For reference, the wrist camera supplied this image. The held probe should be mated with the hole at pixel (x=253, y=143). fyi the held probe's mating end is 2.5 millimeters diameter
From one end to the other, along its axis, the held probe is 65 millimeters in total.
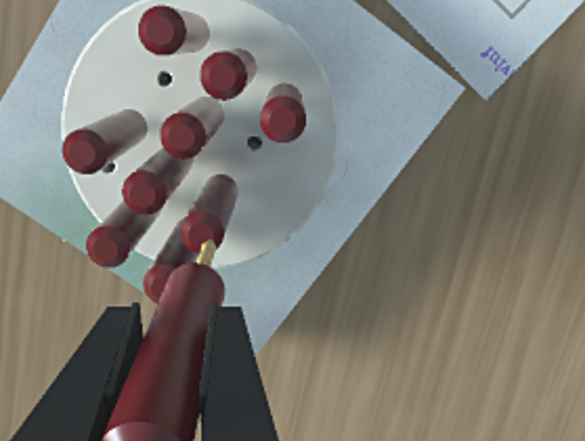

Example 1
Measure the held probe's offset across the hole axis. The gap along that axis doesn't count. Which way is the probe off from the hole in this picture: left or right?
left
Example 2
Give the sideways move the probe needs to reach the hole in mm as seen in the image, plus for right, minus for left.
+4.6 mm
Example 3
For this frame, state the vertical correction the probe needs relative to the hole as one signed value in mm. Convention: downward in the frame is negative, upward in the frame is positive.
+8.7 mm
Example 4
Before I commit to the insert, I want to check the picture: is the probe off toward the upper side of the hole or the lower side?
It's off toward the lower side in the picture.
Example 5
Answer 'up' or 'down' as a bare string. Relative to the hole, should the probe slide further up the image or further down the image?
up
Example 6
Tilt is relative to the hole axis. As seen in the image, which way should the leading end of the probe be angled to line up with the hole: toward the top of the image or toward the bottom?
bottom
